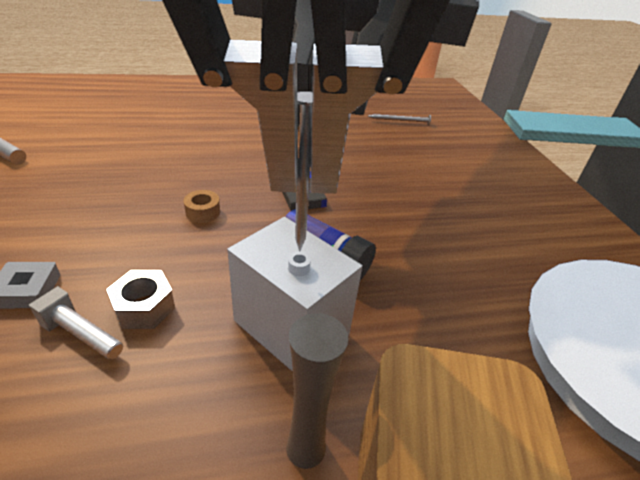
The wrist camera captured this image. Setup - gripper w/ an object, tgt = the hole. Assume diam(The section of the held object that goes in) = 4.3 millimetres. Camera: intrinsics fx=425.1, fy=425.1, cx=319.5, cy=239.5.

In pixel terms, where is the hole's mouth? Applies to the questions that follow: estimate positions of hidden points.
(299, 258)
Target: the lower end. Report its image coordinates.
(299, 251)
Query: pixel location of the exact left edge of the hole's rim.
(292, 258)
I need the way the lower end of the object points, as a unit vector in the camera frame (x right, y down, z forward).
[-0.07, 0.80, 0.60]
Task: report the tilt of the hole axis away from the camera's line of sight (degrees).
47.7°
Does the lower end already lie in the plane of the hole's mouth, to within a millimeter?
No
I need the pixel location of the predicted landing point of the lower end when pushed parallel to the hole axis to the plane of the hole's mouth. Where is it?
(299, 264)
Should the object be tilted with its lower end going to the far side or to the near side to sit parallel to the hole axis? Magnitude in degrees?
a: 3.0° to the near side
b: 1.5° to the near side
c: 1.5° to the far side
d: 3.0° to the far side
d
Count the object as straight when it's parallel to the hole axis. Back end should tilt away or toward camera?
toward
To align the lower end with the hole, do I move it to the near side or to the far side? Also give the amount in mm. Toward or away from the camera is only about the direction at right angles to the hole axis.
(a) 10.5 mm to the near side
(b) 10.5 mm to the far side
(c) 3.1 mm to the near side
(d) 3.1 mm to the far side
d
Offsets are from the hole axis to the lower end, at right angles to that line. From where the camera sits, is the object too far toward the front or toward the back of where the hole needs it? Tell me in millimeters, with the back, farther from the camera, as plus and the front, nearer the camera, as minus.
-3.1 mm
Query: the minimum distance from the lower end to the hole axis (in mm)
3.1 mm
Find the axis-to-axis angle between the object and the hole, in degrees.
3.0°
